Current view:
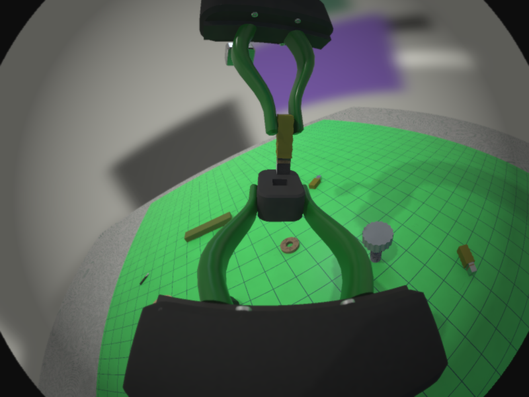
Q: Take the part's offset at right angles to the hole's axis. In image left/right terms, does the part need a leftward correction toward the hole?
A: Yes
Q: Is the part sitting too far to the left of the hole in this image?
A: No
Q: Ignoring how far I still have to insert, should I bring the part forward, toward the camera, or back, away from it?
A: I should bring it forward.
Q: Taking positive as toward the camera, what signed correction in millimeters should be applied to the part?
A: +18 mm
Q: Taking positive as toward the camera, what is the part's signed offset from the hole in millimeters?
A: -18 mm
